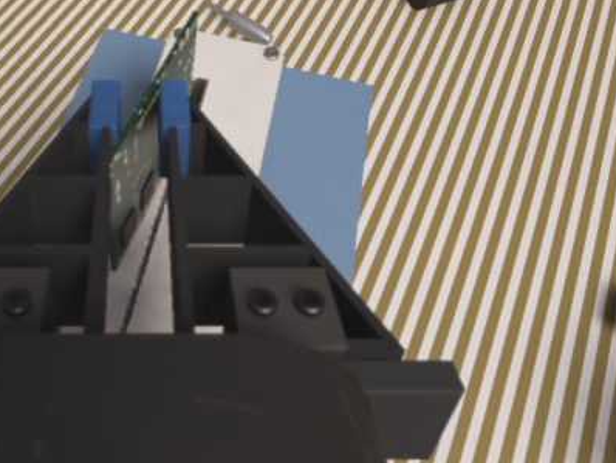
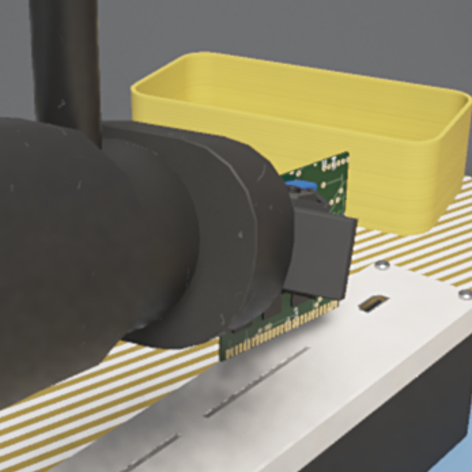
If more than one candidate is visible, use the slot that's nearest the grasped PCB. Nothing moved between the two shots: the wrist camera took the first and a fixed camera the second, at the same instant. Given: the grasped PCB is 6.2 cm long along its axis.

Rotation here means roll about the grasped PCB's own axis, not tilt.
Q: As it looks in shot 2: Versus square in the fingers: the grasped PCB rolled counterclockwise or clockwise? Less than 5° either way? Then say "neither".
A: clockwise
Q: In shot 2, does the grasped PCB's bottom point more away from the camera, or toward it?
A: away
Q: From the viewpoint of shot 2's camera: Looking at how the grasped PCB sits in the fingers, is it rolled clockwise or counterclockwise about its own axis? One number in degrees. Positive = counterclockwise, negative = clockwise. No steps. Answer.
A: -25
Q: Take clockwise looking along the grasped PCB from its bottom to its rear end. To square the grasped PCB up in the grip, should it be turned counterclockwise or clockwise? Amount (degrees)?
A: 25° clockwise
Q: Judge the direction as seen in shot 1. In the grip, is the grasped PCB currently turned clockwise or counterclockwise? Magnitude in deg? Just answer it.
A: 25° clockwise
